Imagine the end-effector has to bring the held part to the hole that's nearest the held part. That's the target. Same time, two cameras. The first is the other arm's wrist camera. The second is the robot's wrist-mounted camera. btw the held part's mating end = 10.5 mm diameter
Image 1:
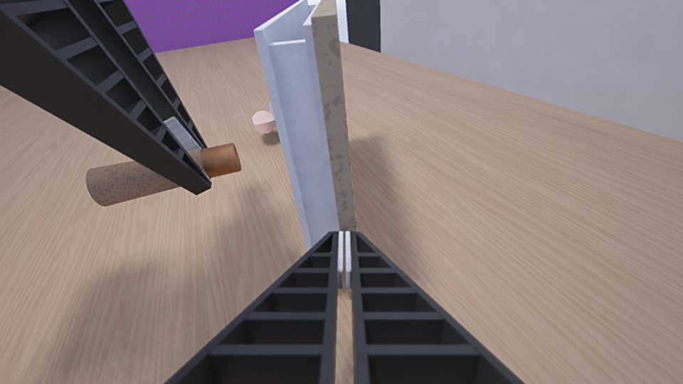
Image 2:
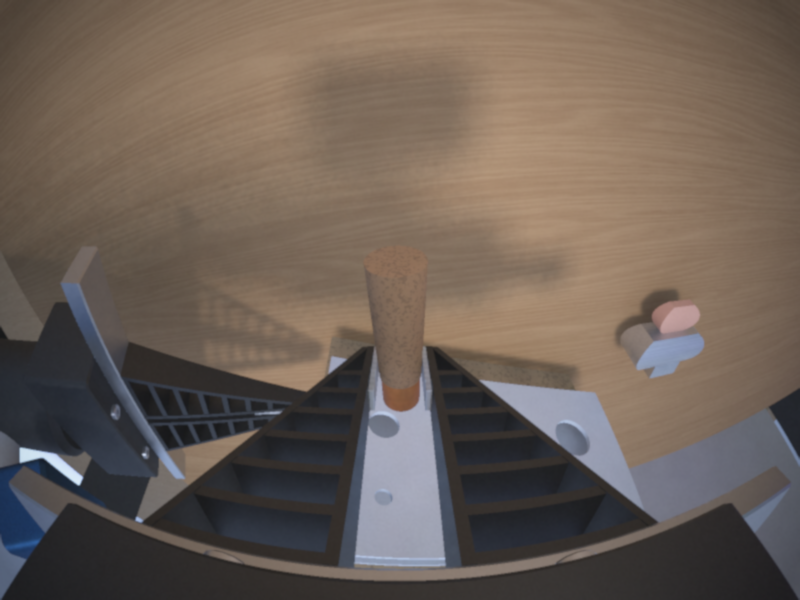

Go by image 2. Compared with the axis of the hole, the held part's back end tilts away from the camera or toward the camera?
toward
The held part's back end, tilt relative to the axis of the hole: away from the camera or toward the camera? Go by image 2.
toward
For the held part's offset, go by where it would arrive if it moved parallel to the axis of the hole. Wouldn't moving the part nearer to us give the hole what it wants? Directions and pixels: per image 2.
No
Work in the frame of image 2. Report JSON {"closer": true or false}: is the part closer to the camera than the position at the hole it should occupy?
{"closer": true}
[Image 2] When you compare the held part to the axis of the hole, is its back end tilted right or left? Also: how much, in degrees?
15 degrees left
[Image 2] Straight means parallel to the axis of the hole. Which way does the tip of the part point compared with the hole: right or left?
Right
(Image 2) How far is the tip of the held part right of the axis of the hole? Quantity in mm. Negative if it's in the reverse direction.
1.7
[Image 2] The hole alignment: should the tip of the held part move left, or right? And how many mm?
1.7 mm left
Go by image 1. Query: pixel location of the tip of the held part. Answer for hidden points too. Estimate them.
(237, 156)
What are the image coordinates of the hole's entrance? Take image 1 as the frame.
(300, 163)
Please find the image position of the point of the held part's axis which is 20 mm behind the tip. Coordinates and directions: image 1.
(178, 169)
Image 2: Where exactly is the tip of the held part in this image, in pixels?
(401, 397)
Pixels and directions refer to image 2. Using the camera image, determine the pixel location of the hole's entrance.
(384, 424)
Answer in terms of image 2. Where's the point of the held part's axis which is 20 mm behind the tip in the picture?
(399, 348)
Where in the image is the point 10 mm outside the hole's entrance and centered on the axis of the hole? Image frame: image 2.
(391, 407)
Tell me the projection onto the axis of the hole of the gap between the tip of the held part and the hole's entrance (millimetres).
22.2
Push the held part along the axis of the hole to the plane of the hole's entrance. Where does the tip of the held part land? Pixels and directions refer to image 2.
(384, 436)
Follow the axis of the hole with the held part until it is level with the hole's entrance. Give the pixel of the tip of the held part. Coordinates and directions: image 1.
(298, 151)
